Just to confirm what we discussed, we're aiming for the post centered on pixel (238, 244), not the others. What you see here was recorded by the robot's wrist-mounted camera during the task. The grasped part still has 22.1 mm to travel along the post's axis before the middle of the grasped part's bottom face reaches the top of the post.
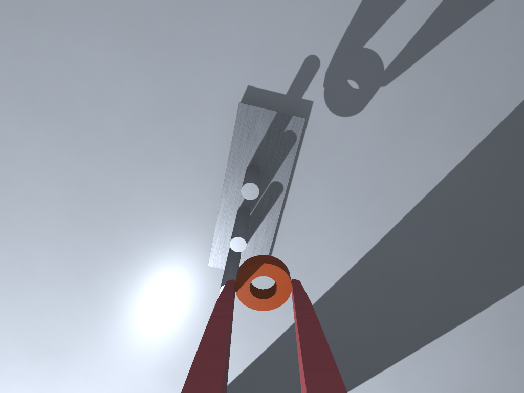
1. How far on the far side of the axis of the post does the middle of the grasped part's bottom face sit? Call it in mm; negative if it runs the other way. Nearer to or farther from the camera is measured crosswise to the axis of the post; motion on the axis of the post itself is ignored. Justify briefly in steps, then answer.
Leading end at [263, 278], post at [238, 244]
Gap along the axis ≈ 22.1 mm
Pushed straight on, it lands at [263, 256]
Its miss has a component of 9.8 px to the far side
Scale that way ≈ 1.44 px/mm
Offset = 9.8 / 1.44 = 6.8 mm
Answer: 6.8
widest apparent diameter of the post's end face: 17 px
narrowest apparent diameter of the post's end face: 15 px
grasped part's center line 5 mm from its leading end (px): [263, 284]
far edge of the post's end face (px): [237, 252]
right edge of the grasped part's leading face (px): [290, 280]
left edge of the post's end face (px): [229, 244]
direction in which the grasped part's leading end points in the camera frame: [0.00, -0.31, 0.95]
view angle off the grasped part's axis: 36°
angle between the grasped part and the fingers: 14°
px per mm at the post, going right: 1.6
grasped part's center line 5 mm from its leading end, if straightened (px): [263, 284]
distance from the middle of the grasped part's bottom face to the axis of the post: 17.3 mm
